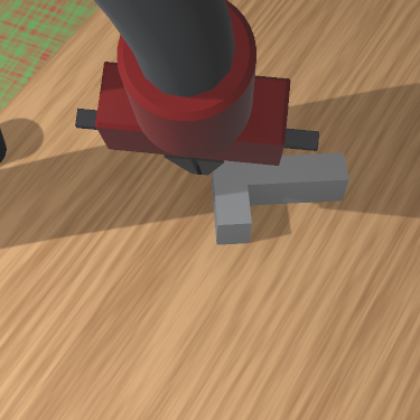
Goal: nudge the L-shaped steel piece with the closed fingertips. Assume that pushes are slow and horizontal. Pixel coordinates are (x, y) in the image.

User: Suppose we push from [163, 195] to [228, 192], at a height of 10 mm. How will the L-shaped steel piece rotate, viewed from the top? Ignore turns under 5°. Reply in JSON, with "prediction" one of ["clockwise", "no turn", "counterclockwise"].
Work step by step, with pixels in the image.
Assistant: In the image, it goes mostly right.
The center of mass is at [267, 188].
The push's line passes through the center of mass.
Pushing right, through the center of mass, slides it with almost no turn.
Answer: {"prediction": "no turn"}
